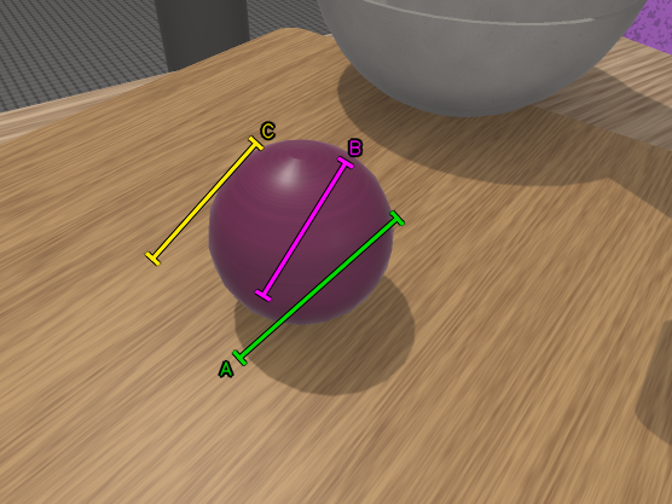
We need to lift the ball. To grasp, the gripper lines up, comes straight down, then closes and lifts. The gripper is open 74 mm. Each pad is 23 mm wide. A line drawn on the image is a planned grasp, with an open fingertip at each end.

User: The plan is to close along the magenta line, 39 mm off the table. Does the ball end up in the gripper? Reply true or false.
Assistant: true
